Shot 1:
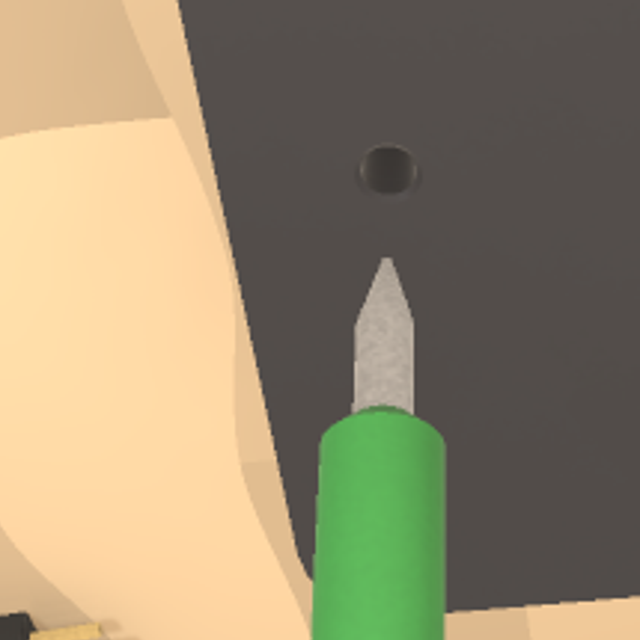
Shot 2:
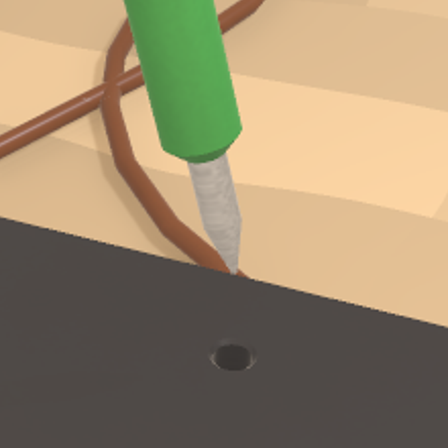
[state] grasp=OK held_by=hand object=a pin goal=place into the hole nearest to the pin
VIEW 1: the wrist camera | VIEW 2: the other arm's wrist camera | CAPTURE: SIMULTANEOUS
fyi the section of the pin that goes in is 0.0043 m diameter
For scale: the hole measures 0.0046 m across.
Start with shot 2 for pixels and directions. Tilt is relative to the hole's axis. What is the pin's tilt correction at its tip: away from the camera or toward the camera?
The tip needs 6° away from the camera.

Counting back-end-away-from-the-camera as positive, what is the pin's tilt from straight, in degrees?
6 degrees

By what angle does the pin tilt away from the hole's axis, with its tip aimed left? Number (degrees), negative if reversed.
-15

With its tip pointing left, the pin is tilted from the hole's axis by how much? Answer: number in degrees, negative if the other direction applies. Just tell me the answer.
-15

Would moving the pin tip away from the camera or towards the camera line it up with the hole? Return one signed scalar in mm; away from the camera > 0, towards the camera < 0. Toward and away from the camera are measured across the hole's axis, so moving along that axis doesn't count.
0

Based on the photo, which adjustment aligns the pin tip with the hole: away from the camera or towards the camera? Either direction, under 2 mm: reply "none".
none
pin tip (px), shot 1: (387, 259)
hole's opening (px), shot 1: (388, 173)
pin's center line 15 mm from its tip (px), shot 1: (383, 421)
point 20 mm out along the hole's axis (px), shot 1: (383, 314)
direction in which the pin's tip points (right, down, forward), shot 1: [-0.04, -0.81, 0.58]
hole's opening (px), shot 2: (233, 354)
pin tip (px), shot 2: (234, 272)
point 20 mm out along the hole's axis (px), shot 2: (244, 215)
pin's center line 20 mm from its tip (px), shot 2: (195, 111)
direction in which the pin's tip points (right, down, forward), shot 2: [0.23, 0.80, 0.55]
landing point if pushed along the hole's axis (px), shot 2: (228, 353)
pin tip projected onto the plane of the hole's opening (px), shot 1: (389, 180)
